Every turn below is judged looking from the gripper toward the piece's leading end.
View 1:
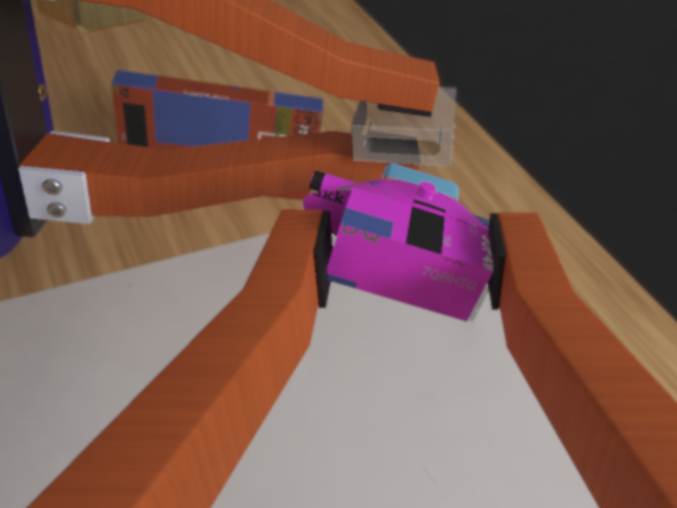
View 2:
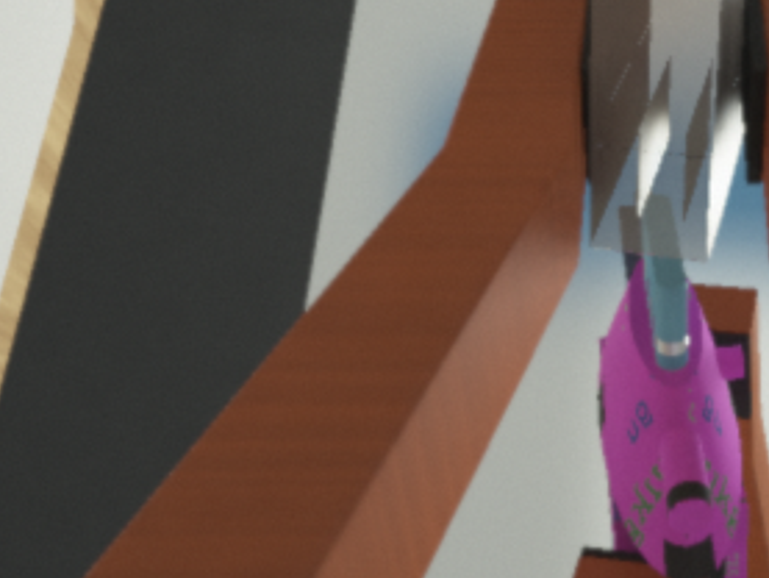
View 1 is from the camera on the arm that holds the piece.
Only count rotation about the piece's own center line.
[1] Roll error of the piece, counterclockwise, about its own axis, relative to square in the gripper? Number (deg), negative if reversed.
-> -17
